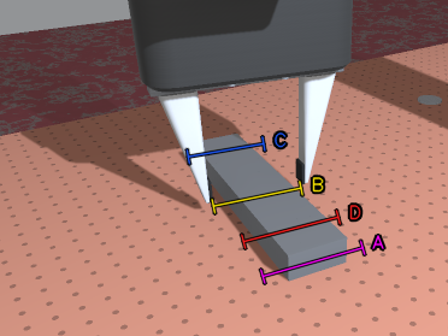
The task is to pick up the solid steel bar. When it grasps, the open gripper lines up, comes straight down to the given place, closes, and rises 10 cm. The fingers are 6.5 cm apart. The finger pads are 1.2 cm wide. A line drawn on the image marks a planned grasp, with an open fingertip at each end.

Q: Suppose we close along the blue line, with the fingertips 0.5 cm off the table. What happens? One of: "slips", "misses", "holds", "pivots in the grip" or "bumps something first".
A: pivots in the grip
